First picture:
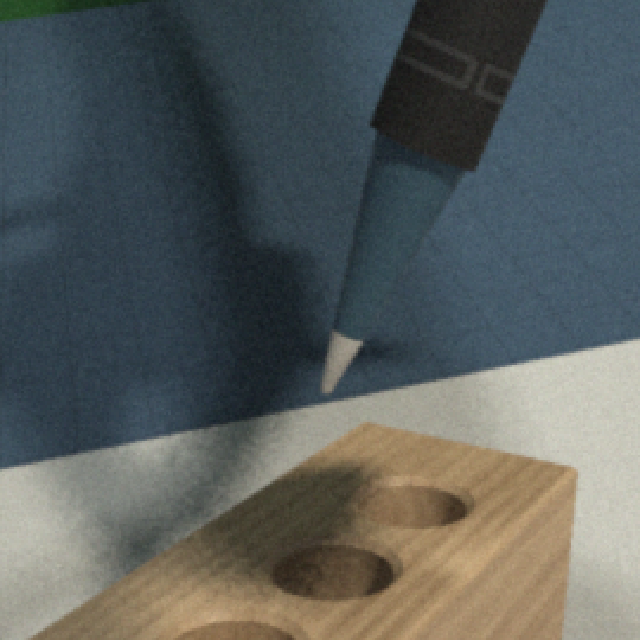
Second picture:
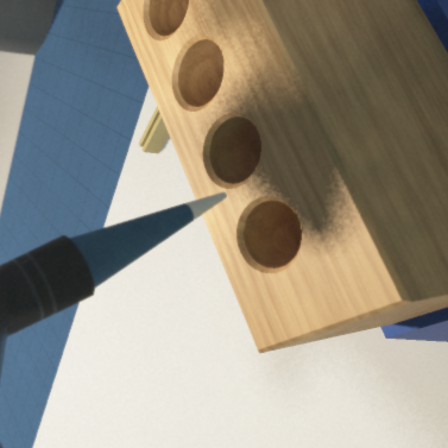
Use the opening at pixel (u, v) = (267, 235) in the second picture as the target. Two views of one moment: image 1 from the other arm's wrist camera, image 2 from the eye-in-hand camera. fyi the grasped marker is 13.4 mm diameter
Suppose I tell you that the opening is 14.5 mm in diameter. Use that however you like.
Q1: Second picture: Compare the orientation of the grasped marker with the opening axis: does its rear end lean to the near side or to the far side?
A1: far side

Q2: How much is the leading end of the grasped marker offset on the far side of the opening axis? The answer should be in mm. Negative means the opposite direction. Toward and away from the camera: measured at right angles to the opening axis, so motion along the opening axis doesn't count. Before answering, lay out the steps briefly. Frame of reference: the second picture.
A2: The second picture: leading end at (224, 194), opening at (267, 235)
The first picture: leading end at (325, 391), opening at (412, 501)
Let g be the gap along the axis, d the offset away from the second picture's camera, and s the offset downward in the second picture
s ≈ -9.5 mm
In the second picture it looks 5.9 mm out along the axis: 0.7 g + 0.71 d + 0.03 s = 5.9
In the first picture it looks 13.3 mm out along the axis: 0.91 g - 0.31 d + 0.29 s = 13.3
Solving: g = 15.4 mm, d = -6.5 mm
So: -6.5

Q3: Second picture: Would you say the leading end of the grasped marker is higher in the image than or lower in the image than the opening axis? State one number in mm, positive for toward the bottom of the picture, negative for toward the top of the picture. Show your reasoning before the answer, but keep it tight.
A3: Leading end at (224, 194), opening at (267, 235)
Gap along the axis ≈ 15.6 mm
Pushed straight in, it lands at (289, 185)
Its miss has a component of 46.1 px toward the top of the picture
Scale that way ≈ 4.84 px/mm
Offset = 46.1 / 4.84 = 9.5 mm
So: -9.5
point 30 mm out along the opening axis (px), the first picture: (420, 277)
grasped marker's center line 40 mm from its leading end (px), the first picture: (450, 78)
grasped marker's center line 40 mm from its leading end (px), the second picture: (39, 283)
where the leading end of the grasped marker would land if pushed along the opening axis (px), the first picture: (325, 503)

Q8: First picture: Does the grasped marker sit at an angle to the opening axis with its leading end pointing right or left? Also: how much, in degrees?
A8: left, 21 deg
